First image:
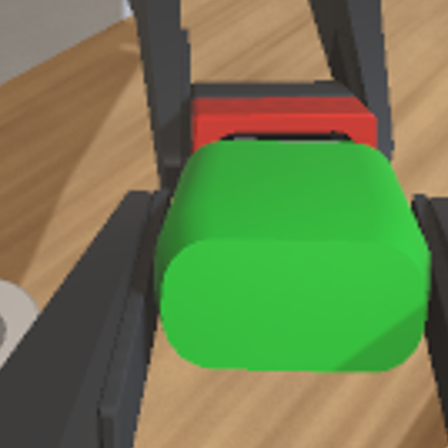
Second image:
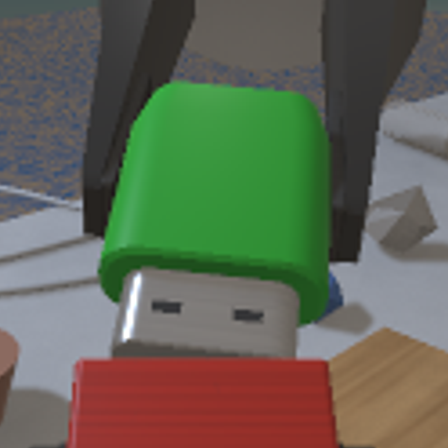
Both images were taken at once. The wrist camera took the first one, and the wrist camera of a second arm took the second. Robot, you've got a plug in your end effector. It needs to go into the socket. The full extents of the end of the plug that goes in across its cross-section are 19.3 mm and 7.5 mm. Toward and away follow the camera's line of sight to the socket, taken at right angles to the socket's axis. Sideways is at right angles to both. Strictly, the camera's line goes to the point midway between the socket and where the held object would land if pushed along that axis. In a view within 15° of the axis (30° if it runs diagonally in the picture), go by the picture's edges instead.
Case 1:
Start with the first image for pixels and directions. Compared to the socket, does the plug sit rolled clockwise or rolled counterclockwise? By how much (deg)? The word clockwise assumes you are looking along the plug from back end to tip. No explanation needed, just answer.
0 deg
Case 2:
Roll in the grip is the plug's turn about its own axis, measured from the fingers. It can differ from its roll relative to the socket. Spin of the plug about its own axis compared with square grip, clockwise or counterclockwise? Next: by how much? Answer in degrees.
0 deg
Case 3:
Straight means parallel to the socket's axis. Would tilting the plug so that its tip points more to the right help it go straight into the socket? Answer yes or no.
no
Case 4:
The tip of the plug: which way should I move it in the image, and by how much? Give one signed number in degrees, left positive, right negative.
7°
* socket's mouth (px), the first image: (285, 163)
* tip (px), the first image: (287, 168)
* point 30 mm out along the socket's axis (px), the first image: (328, 256)
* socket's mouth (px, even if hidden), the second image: (200, 389)
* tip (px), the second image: (201, 368)
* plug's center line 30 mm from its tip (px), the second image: (228, 157)
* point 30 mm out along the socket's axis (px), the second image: (197, 169)
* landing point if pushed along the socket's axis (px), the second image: (201, 389)
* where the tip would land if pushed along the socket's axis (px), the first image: (284, 163)
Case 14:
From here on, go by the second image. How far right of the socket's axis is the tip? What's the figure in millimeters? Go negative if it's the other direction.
0
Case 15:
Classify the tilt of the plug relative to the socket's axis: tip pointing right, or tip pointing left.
left
